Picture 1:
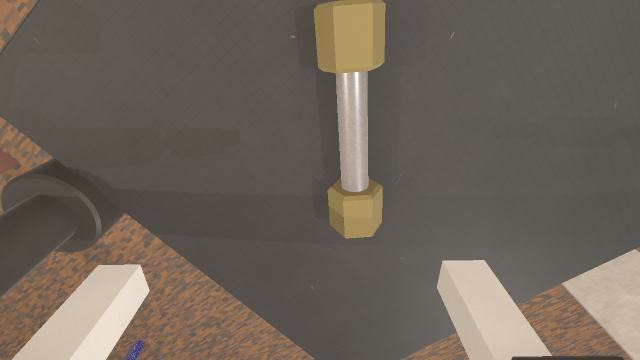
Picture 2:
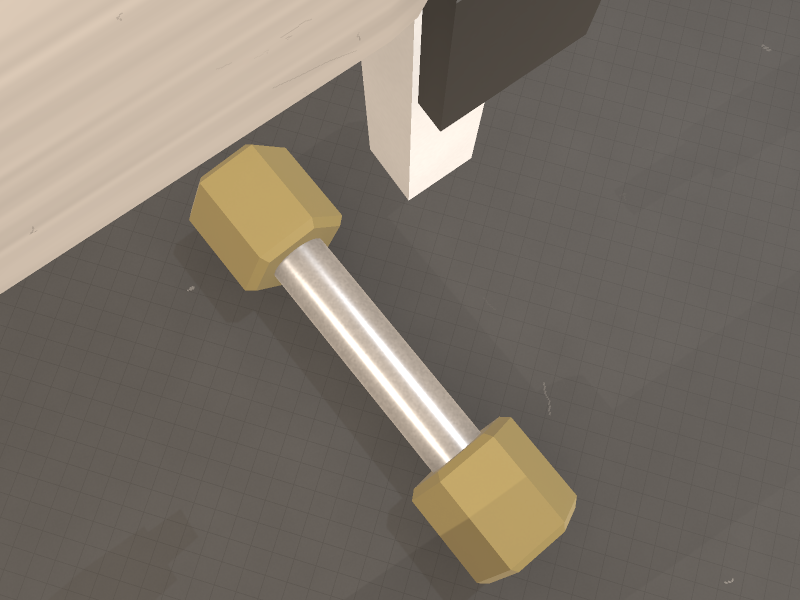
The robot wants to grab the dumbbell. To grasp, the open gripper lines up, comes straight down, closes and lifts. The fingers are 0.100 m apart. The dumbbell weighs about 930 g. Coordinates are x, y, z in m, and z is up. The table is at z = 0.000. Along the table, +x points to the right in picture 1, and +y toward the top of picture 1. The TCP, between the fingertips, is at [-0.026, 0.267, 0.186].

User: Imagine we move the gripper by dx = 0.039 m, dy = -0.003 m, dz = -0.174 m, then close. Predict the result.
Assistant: It's held firmly, and lifts cleanly.

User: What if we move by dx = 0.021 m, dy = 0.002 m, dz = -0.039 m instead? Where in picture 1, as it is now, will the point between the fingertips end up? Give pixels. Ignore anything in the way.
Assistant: [345, 207]

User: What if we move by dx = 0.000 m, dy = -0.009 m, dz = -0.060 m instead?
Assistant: [301, 203]

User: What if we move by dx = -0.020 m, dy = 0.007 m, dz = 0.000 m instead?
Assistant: [231, 255]

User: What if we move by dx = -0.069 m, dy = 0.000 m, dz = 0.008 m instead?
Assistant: [75, 290]
